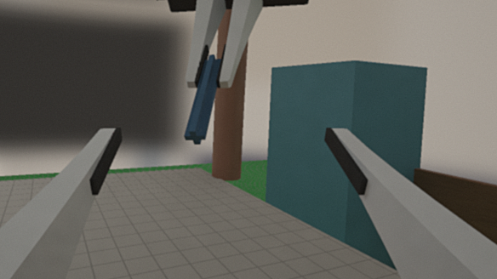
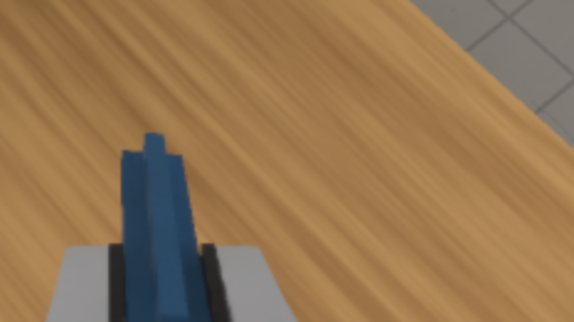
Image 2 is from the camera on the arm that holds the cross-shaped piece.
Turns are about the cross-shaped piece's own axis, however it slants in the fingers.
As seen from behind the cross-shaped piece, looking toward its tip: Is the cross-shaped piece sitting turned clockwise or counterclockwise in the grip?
Clockwise
